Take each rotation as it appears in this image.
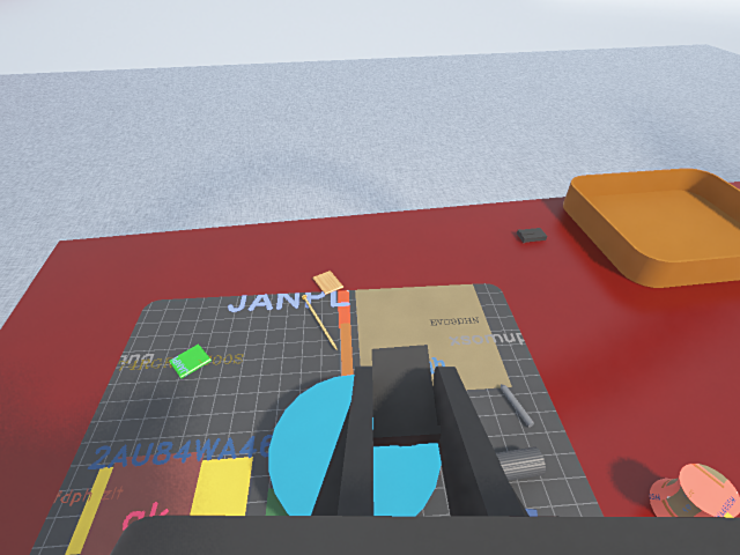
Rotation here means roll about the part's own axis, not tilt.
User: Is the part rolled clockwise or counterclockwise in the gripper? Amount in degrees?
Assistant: counterclockwise, 7°
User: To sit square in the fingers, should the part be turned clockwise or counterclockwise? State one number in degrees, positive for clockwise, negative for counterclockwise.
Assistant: 7
